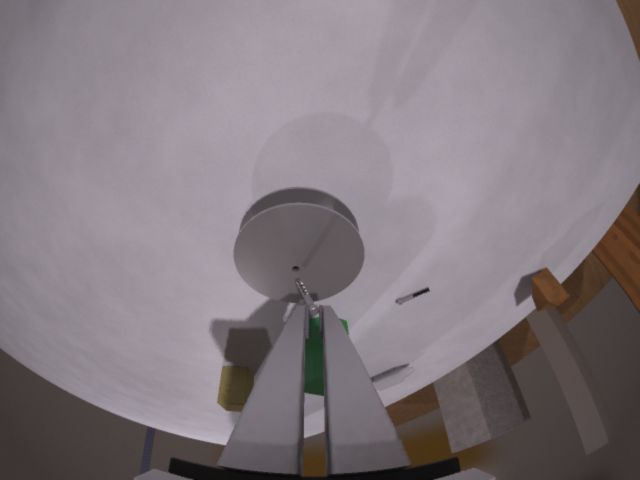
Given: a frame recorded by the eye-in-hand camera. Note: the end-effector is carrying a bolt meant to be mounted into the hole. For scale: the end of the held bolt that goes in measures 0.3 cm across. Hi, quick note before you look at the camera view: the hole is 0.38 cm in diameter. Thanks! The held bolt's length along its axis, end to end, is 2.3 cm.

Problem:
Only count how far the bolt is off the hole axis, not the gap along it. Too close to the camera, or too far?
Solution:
Too far.
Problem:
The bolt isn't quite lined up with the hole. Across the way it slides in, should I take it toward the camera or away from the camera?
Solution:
toward
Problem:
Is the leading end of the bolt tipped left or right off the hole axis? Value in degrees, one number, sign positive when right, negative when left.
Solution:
-17
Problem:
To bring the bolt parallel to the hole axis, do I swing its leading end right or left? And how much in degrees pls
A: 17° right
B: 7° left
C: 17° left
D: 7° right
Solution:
A
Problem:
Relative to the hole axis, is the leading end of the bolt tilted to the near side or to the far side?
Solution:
far side
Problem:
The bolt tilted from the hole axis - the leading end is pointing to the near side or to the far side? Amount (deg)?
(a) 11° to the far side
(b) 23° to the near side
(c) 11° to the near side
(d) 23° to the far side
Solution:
a
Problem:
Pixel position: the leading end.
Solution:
(298, 281)
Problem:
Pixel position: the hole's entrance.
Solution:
(295, 268)
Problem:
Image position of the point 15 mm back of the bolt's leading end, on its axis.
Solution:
(308, 300)
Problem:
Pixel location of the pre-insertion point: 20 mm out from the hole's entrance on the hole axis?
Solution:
(295, 300)
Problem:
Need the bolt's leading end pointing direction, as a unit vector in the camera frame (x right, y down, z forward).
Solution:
[-0.35, -0.43, 0.83]
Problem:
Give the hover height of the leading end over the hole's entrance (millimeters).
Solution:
4
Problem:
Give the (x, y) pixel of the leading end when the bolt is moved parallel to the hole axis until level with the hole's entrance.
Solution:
(298, 276)
